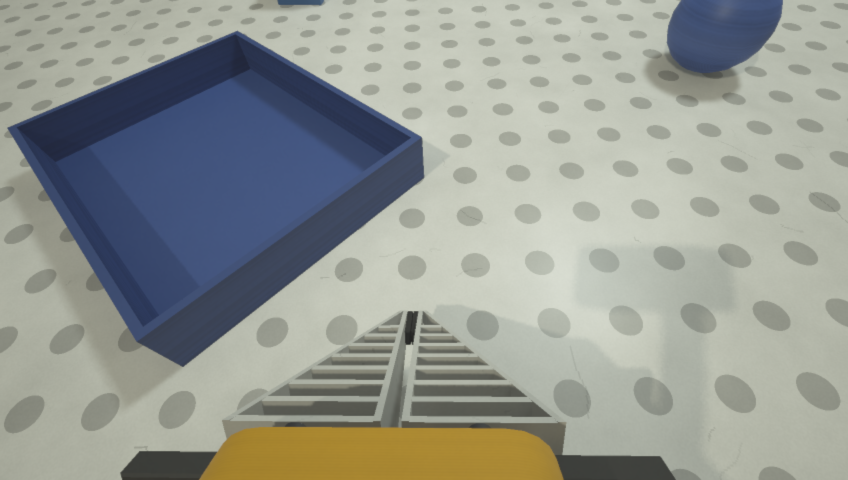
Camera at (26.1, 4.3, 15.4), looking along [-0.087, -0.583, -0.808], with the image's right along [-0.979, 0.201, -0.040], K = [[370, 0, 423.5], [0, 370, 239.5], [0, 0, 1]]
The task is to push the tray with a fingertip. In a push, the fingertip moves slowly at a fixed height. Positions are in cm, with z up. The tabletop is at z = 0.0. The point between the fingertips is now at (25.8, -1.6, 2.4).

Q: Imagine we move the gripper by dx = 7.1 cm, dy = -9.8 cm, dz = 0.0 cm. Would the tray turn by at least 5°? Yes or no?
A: No

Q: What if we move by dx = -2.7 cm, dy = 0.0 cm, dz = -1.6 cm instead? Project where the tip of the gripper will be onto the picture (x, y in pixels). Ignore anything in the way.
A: (478, 320)

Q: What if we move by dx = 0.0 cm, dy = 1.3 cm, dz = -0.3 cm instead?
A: (420, 352)

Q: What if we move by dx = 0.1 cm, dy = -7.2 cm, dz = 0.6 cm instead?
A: (381, 175)

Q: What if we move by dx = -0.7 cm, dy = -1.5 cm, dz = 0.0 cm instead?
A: (422, 280)
